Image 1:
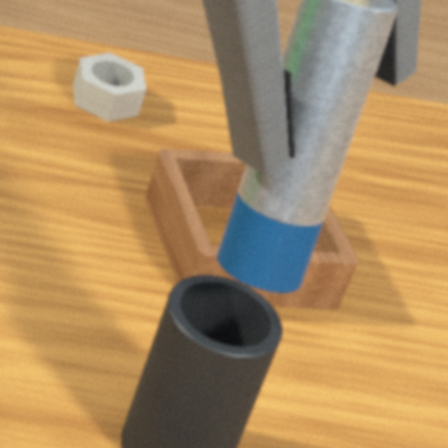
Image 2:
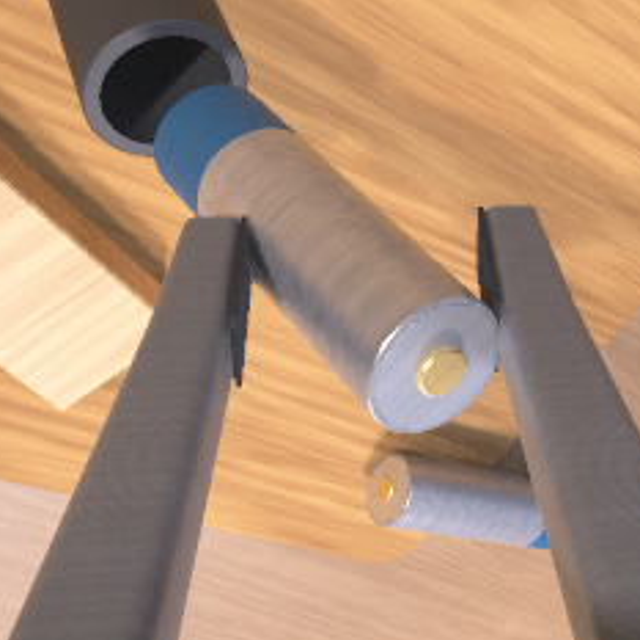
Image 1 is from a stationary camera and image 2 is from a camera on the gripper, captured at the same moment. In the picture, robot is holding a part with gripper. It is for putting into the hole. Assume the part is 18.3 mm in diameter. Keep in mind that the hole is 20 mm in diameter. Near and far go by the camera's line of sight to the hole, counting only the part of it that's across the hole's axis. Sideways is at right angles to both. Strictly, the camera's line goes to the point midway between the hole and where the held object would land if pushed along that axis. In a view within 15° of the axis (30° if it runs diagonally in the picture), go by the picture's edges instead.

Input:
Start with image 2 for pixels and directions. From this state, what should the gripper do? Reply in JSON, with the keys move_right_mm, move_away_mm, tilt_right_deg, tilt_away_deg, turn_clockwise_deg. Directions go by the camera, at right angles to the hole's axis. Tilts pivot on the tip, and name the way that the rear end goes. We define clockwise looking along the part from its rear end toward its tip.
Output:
{"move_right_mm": -3.5, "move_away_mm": -2.3, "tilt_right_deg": -12, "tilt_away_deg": 6, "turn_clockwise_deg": 0}
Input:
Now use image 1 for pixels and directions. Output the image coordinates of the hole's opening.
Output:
(225, 313)
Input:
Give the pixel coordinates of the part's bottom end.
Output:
(258, 271)
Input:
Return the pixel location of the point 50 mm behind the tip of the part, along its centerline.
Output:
(329, 60)
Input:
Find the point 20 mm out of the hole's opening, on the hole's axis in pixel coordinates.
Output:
(251, 244)
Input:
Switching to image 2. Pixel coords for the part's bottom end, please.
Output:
(212, 139)
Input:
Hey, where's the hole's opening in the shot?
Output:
(167, 91)
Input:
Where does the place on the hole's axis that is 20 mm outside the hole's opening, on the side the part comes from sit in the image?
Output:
(197, 168)
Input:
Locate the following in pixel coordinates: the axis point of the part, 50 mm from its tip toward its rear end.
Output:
(375, 305)
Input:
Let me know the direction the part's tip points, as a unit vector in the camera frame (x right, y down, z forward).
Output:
[-0.60, -0.42, 0.69]
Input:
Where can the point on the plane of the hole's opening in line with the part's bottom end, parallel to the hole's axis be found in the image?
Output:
(193, 95)
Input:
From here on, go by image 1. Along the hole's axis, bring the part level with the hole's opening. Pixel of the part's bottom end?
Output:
(242, 312)
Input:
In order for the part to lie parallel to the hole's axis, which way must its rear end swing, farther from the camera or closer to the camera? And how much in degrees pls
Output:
closer, 13°
